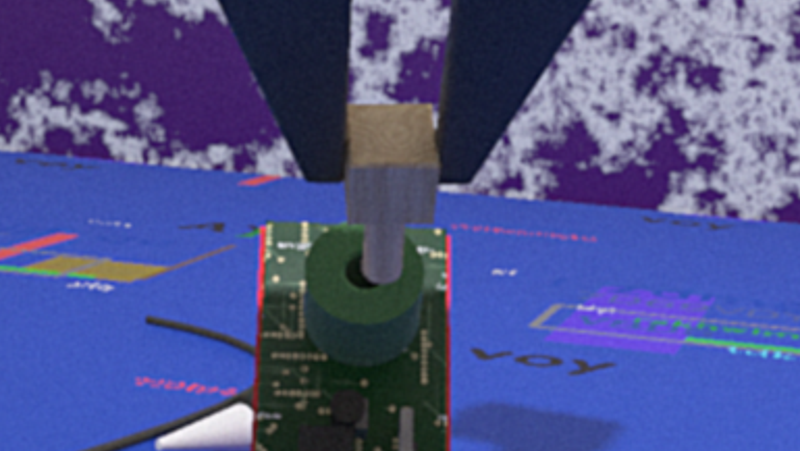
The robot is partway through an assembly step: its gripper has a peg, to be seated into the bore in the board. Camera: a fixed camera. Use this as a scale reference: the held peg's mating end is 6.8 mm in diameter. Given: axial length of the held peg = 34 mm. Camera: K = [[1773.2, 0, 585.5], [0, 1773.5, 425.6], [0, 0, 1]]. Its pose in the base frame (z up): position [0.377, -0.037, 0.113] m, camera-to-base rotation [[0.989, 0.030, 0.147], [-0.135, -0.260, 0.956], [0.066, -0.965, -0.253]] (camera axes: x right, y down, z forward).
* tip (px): (381, 270)
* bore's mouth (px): (364, 270)
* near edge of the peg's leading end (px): (380, 284)
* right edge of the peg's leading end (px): (401, 271)
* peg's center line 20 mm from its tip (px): (387, 192)
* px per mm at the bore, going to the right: 5.7
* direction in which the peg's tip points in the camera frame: [-0.14, 0.58, 0.80]
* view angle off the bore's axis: 30°
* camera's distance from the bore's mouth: 32.0 cm
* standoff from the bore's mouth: 3 mm
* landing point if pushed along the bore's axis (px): (381, 279)
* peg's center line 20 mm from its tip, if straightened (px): (387, 210)
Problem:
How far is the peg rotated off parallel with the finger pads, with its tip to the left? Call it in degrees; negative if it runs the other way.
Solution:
1
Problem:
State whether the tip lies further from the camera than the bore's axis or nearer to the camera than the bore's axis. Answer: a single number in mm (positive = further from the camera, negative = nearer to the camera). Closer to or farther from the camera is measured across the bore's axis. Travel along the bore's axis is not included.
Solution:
-1
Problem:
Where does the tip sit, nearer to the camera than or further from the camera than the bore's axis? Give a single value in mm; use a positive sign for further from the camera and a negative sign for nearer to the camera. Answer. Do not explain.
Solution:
-1
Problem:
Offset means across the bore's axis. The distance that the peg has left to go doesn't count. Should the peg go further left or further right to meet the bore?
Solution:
left
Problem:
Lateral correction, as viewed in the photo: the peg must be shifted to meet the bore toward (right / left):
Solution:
Left
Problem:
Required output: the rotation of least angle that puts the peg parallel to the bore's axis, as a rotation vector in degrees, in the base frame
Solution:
[11, 0, 0]
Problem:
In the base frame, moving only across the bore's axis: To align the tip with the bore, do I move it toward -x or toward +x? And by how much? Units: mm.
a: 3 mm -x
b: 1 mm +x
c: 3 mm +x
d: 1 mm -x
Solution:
a
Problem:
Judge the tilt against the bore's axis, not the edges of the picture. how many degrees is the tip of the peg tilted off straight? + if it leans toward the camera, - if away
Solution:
+11°
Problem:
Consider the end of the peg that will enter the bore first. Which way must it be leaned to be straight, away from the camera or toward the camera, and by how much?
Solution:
Away from the camera, 11°
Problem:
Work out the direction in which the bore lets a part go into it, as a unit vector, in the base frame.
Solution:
[0.00, 0.77, -0.64]
